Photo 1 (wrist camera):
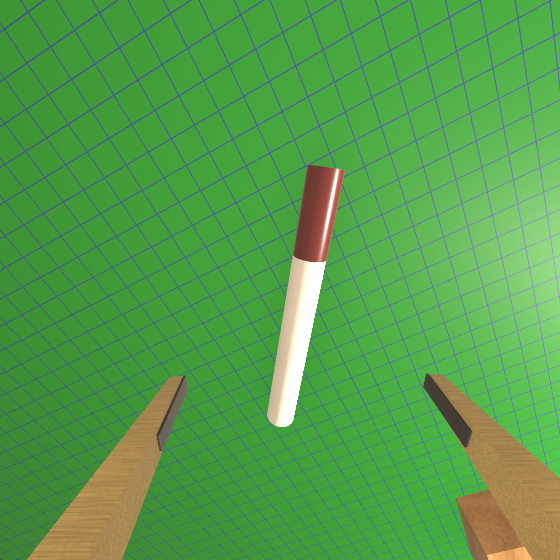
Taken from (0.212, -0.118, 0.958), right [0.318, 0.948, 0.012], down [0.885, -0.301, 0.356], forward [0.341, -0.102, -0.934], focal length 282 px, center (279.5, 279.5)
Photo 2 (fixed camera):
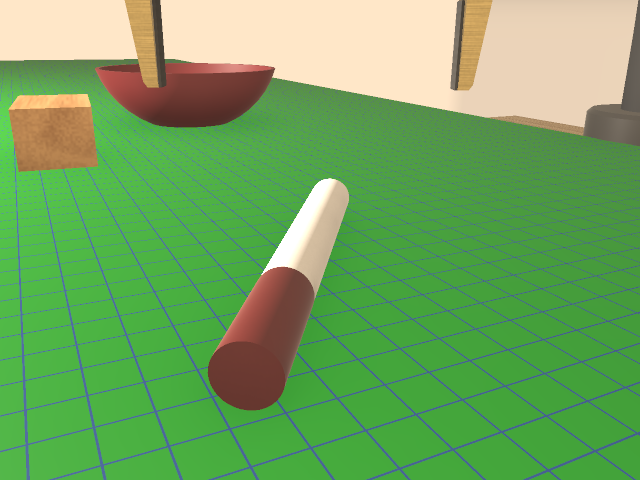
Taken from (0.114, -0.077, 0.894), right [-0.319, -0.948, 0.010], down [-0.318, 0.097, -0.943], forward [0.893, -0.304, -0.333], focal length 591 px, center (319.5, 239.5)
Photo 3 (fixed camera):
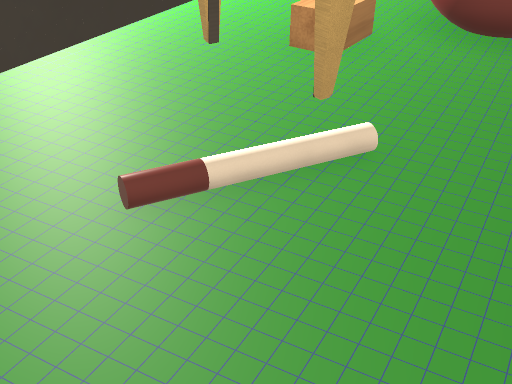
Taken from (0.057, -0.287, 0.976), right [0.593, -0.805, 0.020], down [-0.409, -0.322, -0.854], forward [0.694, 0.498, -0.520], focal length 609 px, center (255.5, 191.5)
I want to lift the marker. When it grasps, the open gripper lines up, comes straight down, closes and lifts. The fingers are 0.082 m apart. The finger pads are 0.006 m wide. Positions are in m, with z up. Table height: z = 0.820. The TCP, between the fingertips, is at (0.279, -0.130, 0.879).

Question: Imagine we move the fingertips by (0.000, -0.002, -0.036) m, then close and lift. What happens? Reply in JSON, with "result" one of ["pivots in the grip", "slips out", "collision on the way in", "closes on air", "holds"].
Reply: {"result": "closes on air"}
